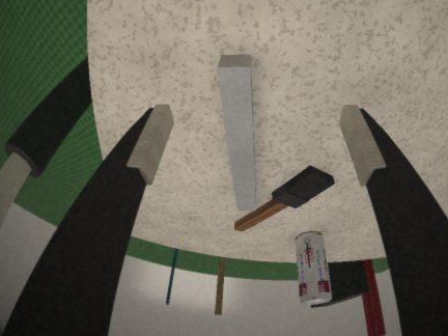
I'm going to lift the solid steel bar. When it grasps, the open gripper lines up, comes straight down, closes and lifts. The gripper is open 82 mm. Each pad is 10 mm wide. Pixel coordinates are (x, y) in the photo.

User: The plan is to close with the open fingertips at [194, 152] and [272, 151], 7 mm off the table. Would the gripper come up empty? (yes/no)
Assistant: no
